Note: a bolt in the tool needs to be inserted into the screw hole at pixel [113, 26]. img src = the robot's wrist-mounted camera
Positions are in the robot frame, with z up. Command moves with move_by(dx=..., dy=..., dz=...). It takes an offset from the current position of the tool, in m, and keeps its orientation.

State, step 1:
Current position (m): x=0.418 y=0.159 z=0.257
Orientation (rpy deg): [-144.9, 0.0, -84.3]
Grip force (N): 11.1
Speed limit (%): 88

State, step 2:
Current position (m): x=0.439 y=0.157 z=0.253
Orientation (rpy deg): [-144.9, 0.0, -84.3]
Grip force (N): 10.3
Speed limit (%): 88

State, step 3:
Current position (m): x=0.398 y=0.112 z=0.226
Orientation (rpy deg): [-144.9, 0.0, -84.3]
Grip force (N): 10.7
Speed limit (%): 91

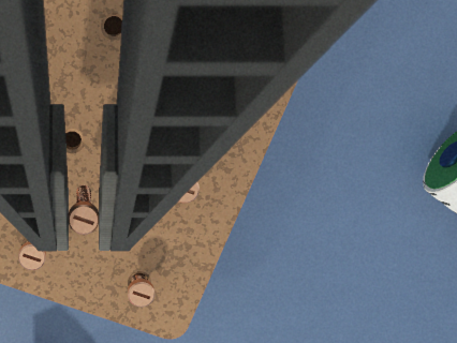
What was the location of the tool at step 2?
x=0.439 y=0.157 z=0.253
